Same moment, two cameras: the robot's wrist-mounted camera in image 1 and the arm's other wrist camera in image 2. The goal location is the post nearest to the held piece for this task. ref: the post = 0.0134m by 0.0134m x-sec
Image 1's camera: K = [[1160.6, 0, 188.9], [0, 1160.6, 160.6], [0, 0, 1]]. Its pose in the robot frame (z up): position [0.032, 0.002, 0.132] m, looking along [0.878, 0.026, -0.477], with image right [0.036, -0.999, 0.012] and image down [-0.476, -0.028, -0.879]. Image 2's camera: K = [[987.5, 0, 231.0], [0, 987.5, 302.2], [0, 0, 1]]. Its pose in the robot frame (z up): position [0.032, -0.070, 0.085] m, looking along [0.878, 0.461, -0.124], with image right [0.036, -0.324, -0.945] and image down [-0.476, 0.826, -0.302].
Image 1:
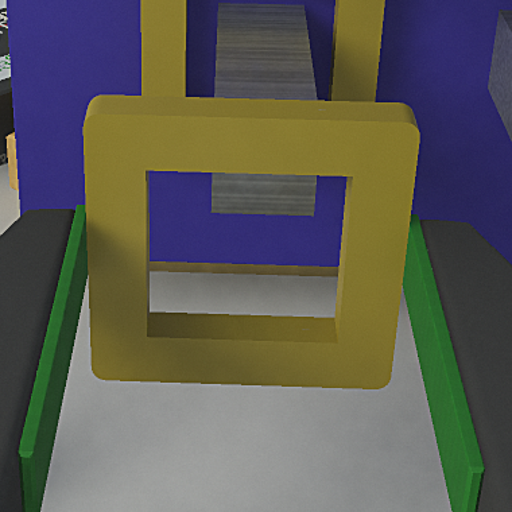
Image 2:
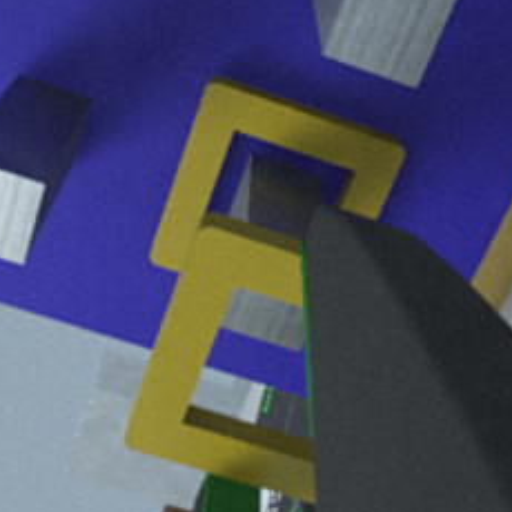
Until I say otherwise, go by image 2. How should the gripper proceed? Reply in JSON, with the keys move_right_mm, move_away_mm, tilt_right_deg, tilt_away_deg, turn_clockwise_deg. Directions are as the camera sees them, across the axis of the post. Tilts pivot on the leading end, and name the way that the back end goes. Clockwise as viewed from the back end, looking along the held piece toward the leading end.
{"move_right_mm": -1.8, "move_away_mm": -3.3, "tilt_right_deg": 0, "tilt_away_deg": 0, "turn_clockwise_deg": 0}
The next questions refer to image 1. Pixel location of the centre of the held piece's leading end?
[245, 236]
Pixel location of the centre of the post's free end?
[264, 169]
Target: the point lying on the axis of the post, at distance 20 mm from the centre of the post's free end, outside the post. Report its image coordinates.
[268, 255]
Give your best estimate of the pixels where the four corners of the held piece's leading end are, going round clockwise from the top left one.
[87, 93], [415, 102], [384, 363], [96, 353]
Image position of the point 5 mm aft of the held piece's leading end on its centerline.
[245, 259]
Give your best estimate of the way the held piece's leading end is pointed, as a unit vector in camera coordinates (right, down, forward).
[0.04, -0.48, 0.88]
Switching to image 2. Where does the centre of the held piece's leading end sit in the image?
[287, 362]
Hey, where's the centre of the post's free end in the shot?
[273, 302]
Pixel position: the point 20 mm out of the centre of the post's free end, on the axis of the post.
[273, 375]
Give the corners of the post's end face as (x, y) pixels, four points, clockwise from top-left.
[246, 250], [331, 278], [299, 351], [216, 325]
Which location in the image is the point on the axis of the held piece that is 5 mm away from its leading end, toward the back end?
[287, 381]
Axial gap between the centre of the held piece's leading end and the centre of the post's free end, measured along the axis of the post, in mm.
11.5 mm
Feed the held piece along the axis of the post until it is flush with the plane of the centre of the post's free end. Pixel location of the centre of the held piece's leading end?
[286, 321]
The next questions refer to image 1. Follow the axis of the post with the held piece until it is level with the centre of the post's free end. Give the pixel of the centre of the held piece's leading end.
[244, 188]
